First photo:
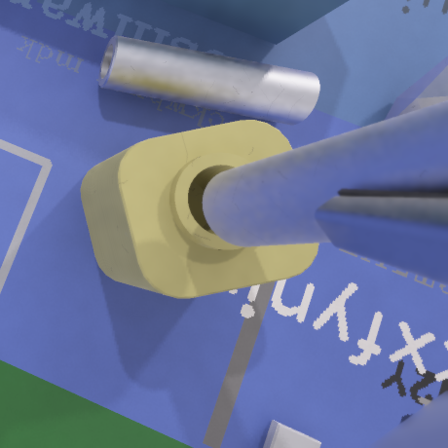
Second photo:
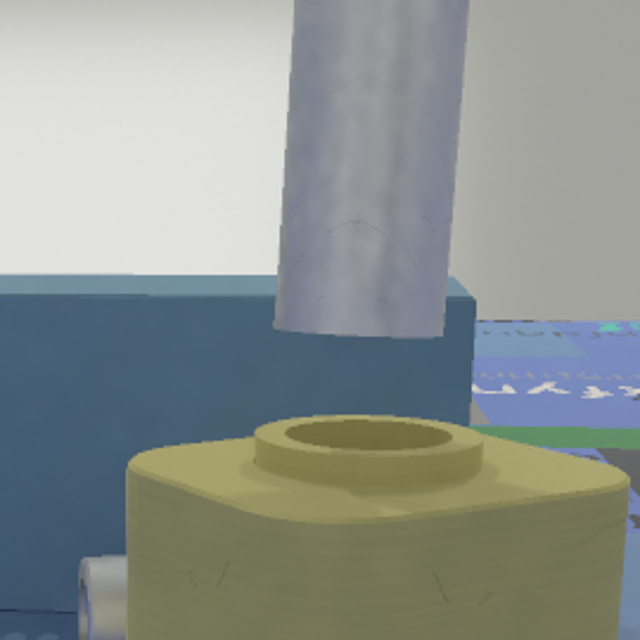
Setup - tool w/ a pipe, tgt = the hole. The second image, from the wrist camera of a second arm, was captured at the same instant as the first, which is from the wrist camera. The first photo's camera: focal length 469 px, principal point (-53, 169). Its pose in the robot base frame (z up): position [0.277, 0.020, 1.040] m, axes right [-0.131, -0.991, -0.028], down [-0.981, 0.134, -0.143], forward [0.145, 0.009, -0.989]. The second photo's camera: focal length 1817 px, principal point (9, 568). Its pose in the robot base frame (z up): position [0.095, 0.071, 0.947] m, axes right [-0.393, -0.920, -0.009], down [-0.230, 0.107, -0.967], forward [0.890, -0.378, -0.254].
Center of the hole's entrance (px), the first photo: (224, 200)
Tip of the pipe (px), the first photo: (240, 207)
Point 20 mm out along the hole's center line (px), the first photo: (271, 193)
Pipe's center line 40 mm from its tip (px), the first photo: (395, 179)
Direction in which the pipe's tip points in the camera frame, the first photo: [-0.03, 0.20, 0.98]
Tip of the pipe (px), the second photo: (357, 331)
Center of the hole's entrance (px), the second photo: (368, 434)
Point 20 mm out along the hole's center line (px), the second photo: (375, 267)
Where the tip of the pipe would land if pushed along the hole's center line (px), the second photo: (353, 439)
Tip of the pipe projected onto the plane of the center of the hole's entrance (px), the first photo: (213, 210)
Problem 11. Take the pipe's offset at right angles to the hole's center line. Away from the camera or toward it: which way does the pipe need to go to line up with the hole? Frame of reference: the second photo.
away
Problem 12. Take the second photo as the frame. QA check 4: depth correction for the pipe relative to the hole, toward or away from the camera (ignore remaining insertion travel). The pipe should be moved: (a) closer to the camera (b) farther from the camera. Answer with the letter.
b
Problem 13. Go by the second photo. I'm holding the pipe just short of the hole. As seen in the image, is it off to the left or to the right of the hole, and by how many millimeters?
To the left, 1.7 mm
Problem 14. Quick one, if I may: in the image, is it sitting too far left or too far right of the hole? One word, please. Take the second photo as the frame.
left
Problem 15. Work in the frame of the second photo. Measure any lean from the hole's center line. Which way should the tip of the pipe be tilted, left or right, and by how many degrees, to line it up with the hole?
Right, 2 degrees
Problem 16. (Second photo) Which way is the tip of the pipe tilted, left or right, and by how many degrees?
Left, 2 degrees
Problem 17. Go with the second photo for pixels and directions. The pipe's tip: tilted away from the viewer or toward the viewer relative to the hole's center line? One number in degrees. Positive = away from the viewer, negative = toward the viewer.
-4
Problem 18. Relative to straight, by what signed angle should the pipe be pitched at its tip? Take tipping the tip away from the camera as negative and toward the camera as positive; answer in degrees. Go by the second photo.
-4°
